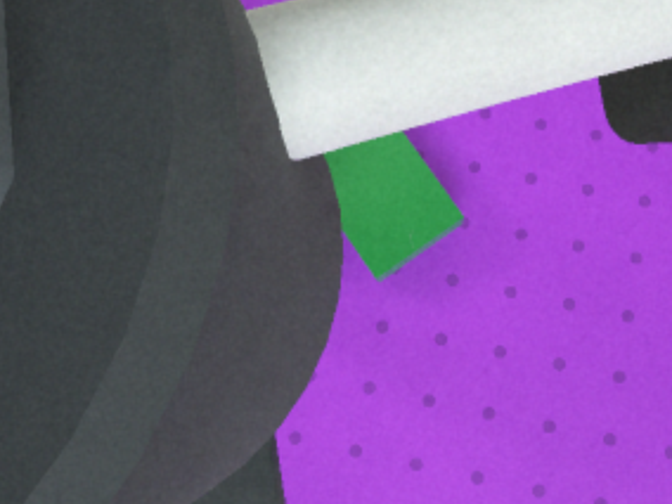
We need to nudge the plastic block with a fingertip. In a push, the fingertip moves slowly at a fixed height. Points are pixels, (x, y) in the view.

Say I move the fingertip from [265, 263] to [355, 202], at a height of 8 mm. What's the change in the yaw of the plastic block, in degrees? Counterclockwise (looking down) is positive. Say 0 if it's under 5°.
0
